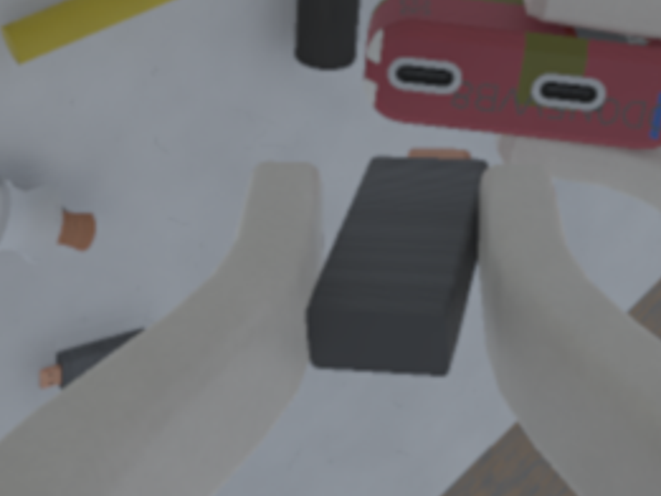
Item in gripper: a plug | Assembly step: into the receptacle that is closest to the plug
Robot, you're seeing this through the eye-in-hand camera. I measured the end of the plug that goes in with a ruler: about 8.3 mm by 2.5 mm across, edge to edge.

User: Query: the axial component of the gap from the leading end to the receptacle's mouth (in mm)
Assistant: 28 mm
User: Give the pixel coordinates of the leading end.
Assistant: (439, 155)
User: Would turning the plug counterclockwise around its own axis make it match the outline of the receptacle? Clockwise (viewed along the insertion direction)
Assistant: no
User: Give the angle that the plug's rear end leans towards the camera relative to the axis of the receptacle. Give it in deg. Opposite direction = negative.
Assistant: -2
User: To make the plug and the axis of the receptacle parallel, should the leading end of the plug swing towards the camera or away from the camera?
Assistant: away
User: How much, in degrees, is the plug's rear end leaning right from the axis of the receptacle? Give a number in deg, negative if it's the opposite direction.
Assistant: -11
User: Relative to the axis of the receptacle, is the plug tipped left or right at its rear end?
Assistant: left
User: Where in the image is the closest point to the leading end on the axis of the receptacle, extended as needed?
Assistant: (427, 159)
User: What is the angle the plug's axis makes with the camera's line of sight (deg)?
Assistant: 30°
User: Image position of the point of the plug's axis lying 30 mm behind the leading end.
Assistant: (394, 288)
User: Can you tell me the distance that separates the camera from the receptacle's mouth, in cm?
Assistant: 18.2 cm
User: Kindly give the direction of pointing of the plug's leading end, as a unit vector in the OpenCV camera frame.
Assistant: [0.19, -0.47, 0.86]
